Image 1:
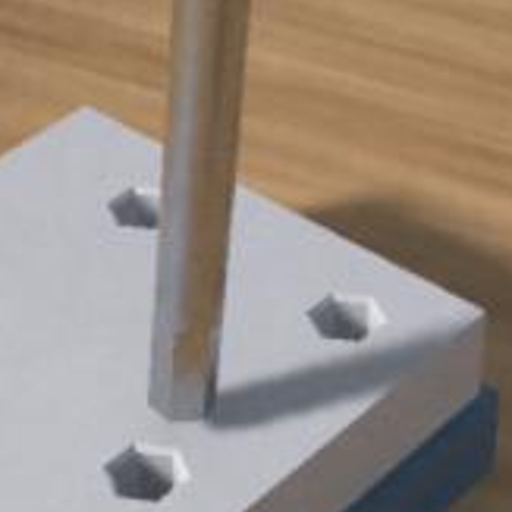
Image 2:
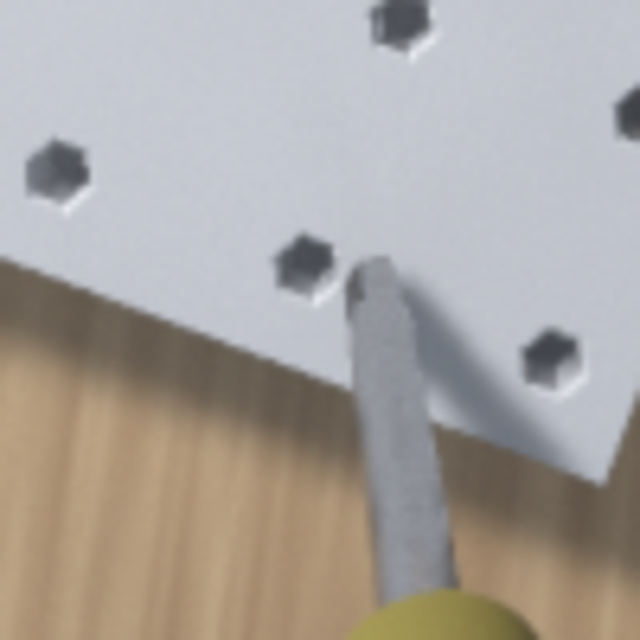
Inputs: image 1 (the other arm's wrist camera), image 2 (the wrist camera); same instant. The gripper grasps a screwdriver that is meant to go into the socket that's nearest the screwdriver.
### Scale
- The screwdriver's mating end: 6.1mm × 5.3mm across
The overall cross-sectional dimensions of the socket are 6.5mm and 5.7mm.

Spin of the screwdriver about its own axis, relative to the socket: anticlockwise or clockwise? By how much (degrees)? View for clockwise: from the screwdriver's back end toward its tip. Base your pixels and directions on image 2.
20 deg anticlockwise

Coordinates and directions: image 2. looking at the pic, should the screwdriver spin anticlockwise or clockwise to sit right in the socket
clockwise

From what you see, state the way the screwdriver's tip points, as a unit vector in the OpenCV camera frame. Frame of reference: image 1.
[-0.10, 0.80, 0.59]

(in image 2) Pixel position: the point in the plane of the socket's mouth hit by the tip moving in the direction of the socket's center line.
[374, 274]

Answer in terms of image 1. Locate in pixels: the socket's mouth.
[146, 472]

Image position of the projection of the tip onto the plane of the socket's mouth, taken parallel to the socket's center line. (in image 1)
[182, 422]

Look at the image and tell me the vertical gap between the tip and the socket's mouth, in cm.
0.19

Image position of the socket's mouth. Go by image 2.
[307, 270]

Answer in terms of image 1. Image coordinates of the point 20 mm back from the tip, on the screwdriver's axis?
[195, 213]

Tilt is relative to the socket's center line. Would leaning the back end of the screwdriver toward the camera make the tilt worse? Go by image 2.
No

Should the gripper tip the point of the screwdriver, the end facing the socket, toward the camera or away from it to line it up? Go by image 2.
Away from it

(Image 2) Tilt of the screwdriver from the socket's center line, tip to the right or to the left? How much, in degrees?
8 deg left

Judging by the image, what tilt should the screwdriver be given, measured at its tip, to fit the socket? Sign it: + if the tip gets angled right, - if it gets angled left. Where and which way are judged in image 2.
8°

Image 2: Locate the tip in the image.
[373, 281]

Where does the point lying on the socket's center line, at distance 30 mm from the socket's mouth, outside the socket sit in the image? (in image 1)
[122, 193]

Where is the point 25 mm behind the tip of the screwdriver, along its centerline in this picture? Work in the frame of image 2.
[390, 404]

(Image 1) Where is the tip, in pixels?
[181, 406]

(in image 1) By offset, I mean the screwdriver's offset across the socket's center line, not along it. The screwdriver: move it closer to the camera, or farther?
Closer

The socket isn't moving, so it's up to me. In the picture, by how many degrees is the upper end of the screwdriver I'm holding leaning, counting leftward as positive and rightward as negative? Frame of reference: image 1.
-7°

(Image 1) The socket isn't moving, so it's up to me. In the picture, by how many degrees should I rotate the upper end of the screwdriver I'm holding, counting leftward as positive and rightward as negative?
7°
